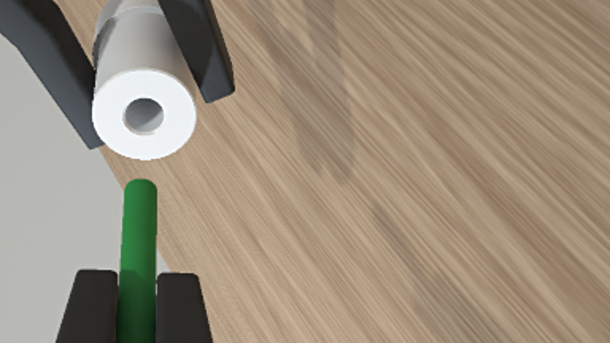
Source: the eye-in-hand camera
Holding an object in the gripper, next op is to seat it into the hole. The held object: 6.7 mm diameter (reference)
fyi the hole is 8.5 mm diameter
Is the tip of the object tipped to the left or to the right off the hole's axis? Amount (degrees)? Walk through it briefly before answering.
Tip at [140, 190]
30 mm back along its center line: [136, 300]
If it were straight, that would be at [137, 295]
The difference has a component of 0.1 px to the left
At about 5.71 px/mm, that's 0.1 / 5.71 = 0.0 mm
Its rear end leans asin(0.0 / 30) = 0° that way
Answer: 0°

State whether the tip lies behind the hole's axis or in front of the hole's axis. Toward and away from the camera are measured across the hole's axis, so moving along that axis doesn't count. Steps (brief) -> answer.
Tip at [140, 190], hole at [144, 116]
Gap along the axis ≈ 21.7 mm
Pushed straight in, it lands at [143, 129]
Its miss has a component of 12.8 px away from the viewer
Scale that way ≈ 3.99 px/mm
Offset = 12.8 / 3.99 = 3.2 mm
Answer: Behind

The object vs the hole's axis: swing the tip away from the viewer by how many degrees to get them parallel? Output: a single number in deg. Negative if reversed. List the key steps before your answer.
If it were straight, the object would be seen about 37° from end-on
It's seen about 39° from end-on
Its rear end leans 39 - 37 = 2° away from the viewer, so its tip points toward the viewer
Answer: 2

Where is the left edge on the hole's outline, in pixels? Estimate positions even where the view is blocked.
[124, 115]

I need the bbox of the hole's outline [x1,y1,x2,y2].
[124, 99, 164, 133]

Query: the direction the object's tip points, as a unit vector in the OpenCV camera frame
[0.01, -0.75, 0.66]
